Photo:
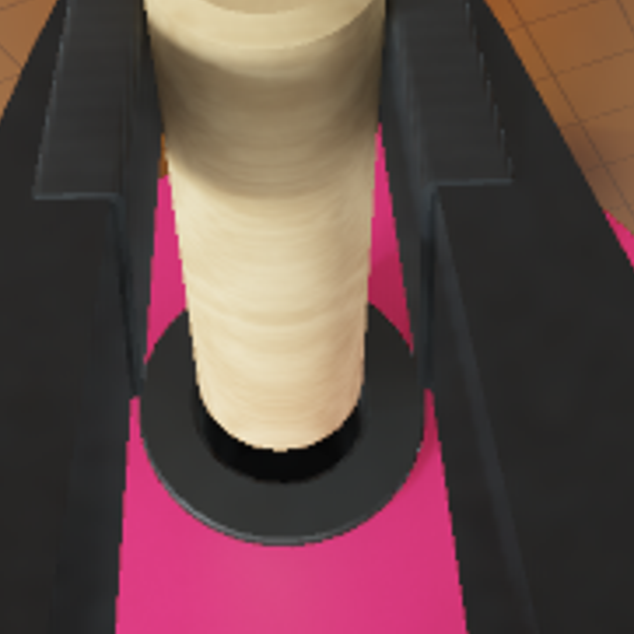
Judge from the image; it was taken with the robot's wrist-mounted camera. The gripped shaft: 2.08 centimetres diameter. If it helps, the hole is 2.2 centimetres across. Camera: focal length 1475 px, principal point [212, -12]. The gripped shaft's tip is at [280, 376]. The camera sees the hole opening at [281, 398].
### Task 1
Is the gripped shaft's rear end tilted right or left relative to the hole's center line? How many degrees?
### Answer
0°
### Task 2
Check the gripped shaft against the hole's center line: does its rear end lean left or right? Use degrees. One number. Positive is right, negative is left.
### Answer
0
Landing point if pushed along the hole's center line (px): [281, 398]
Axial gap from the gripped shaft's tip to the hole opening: 6 mm
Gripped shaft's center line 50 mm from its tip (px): [271, 164]
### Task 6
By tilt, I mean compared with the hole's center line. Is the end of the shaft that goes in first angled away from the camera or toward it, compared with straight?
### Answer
away
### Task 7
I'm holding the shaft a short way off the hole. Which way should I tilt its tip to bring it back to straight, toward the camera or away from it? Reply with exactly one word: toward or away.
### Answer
toward
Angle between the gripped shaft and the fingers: 69°
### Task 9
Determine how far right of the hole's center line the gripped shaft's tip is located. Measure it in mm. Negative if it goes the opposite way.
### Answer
0
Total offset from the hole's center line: 0 mm
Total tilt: 3°
